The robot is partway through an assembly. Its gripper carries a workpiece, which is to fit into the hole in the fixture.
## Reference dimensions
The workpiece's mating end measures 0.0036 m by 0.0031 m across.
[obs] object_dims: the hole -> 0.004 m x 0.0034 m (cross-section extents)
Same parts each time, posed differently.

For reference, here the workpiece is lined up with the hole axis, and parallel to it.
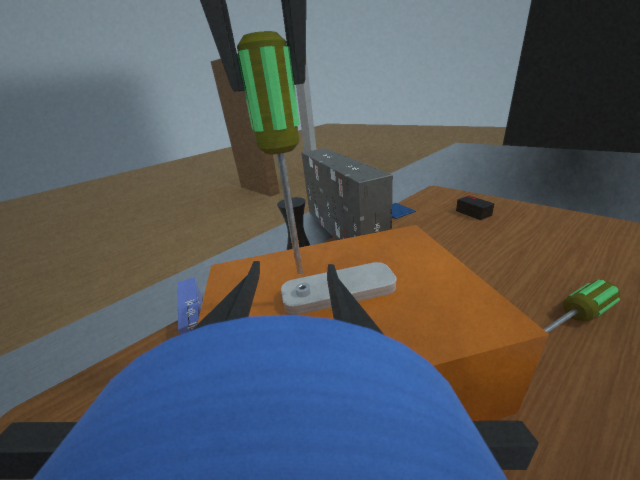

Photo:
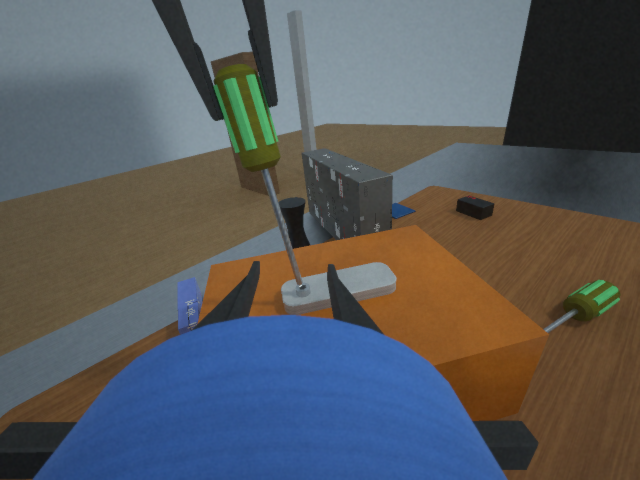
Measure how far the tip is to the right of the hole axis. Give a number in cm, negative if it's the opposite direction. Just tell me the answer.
-0.10
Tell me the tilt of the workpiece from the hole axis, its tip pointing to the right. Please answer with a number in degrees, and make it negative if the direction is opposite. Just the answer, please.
7
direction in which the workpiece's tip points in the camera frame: [0.24, 0.89, 0.38]
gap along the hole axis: 0.26 cm

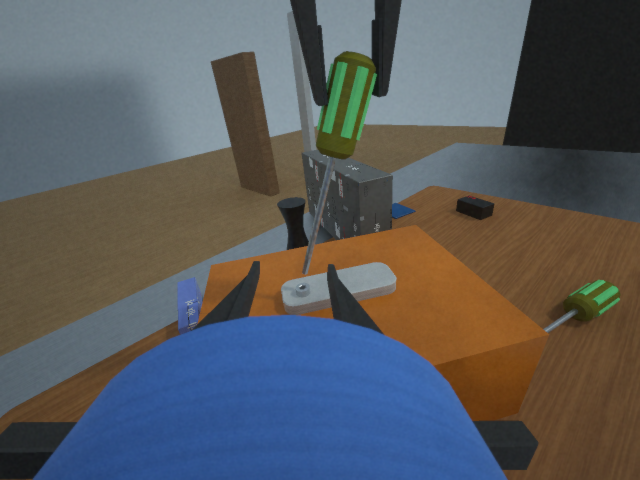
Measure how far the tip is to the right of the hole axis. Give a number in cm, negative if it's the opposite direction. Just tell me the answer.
0.24
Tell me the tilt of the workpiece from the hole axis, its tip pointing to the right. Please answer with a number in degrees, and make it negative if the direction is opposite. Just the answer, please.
-20
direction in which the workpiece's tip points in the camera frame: [-0.23, 0.90, 0.38]
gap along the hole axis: 0.70 cm

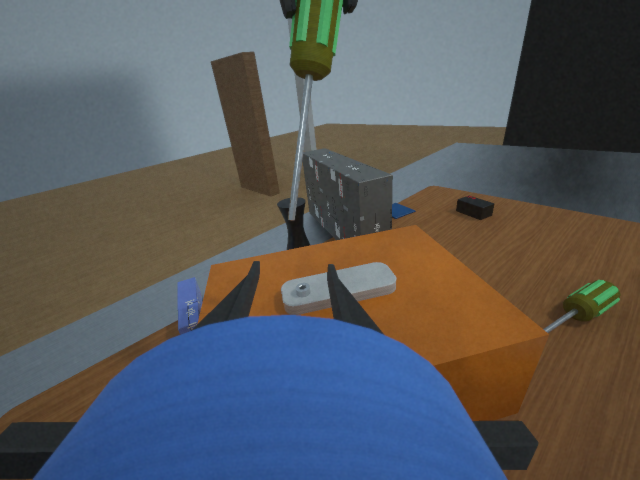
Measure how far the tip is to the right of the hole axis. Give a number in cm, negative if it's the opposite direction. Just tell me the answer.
-0.01
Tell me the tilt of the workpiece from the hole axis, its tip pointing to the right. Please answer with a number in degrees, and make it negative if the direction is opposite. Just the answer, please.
-16
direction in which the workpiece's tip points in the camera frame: [-0.15, 0.97, 0.21]
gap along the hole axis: 4.29 cm

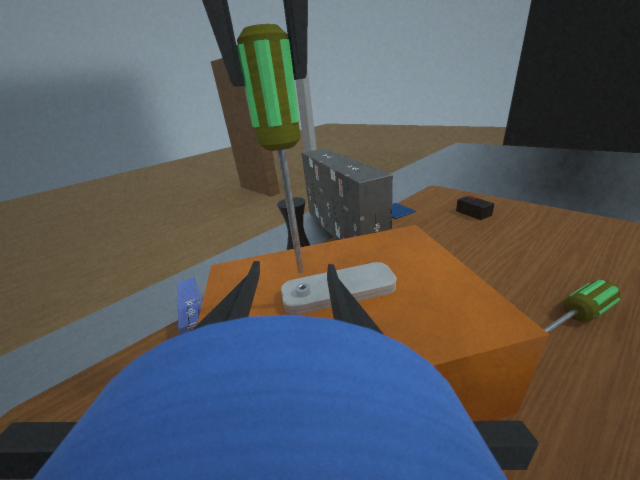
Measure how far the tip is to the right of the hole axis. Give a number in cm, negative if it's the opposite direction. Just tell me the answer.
0.06
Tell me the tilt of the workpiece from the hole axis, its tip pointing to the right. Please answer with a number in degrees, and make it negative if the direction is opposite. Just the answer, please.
0
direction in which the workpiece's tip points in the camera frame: [0.10, 0.87, 0.48]
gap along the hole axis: 1.19 cm

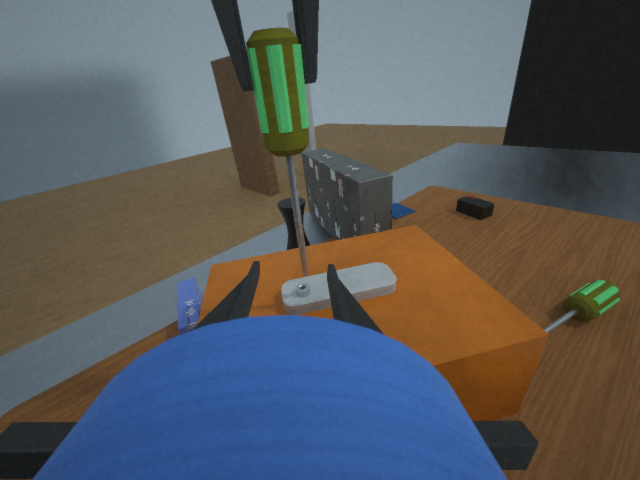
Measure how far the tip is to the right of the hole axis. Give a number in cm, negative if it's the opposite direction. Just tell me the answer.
0.30
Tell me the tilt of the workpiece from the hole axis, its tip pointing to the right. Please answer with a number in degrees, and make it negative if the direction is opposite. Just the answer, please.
-1
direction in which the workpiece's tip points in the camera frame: [0.09, 0.85, 0.51]
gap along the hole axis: 1.00 cm

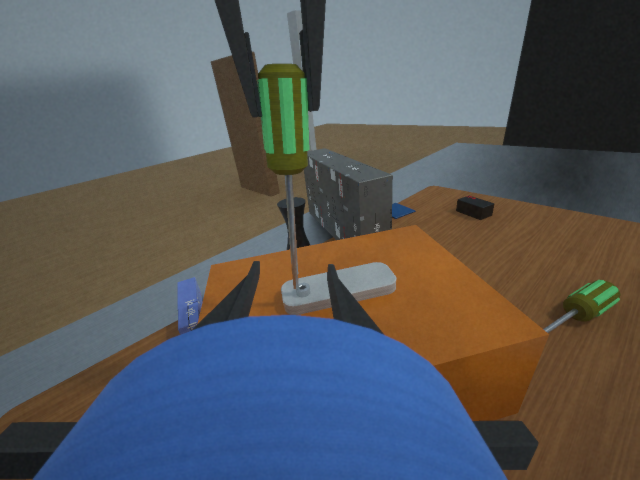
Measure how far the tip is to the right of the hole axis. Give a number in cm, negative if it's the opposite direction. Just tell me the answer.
-0.37
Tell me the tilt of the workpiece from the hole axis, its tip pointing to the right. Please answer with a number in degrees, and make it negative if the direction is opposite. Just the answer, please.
-5
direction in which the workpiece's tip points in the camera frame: [0.02, 0.89, 0.46]
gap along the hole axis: 0.03 cm

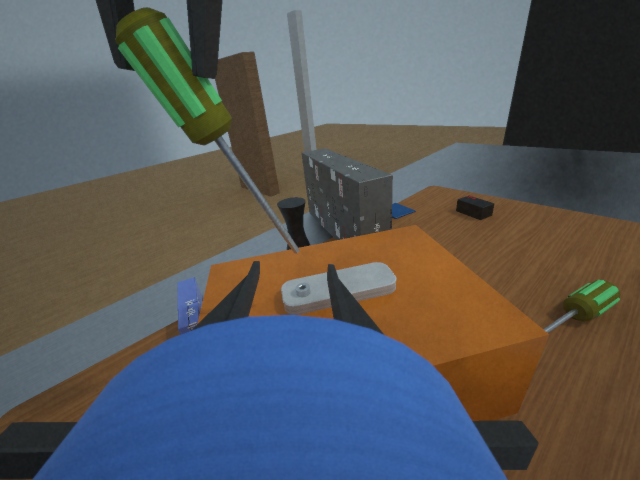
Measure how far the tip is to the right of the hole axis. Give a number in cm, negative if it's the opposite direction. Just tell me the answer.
0.03
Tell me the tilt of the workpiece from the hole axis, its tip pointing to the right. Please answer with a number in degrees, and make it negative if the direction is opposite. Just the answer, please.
21
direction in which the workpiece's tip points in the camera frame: [0.45, 0.72, 0.53]
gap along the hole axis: 2.46 cm
